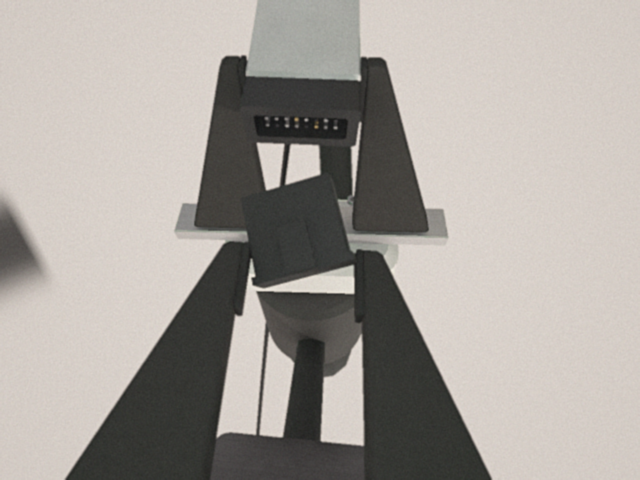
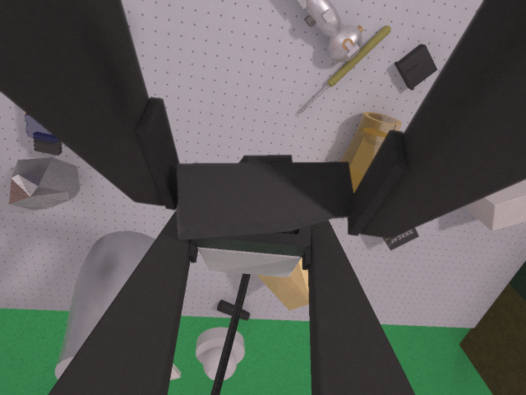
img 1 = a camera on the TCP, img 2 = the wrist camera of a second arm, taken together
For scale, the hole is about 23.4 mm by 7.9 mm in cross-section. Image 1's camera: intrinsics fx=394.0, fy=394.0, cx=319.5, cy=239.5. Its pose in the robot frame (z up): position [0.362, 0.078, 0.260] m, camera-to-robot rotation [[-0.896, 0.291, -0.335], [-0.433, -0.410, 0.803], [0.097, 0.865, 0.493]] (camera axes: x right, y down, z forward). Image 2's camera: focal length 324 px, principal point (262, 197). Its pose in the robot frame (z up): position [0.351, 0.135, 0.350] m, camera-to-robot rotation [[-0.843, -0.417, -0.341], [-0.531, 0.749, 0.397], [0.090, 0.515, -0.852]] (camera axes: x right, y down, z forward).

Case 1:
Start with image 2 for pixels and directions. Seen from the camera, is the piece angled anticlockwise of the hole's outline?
Yes

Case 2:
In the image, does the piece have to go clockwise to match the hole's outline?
Yes.

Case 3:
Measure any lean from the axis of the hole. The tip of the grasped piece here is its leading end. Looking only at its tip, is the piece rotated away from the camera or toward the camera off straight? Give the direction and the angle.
Away from the camera, 12°

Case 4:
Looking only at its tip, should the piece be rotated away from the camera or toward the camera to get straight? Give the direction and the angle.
Toward the camera, 12°

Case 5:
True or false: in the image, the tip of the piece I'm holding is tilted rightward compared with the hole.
False

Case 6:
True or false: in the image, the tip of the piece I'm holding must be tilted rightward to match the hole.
True

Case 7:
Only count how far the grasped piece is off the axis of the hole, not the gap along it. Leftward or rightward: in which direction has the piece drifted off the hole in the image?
Leftward

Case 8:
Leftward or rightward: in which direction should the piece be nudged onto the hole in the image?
Rightward

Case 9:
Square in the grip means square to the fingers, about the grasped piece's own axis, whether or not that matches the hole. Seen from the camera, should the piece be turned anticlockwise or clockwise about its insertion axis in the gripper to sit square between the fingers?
Clockwise

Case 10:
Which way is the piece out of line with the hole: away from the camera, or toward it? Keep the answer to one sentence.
It is out of line toward the camera.

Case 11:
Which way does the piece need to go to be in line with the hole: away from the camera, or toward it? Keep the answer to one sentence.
It needs to go away from the camera.
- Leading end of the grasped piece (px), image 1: (287, 189)
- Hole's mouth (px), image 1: (301, 127)
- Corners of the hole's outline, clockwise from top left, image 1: (252, 115), (348, 118), (346, 139), (257, 136)
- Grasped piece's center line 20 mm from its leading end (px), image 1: (304, 265)
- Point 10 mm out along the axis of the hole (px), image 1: (298, 160)
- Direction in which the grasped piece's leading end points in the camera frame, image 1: [-0.22, -0.94, 0.25]
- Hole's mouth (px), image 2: (252, 215)
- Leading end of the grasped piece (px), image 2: (236, 216)
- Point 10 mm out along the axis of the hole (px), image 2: (253, 198)
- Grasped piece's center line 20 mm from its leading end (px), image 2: (268, 194)
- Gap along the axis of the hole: 1.5 cm
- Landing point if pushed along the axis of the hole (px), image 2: (238, 238)
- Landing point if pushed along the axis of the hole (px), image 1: (291, 143)

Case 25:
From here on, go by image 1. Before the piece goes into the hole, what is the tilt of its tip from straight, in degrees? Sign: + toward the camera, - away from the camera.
+8°

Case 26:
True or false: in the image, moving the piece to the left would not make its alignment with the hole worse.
False

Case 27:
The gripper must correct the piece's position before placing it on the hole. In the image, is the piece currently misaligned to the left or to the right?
To the left
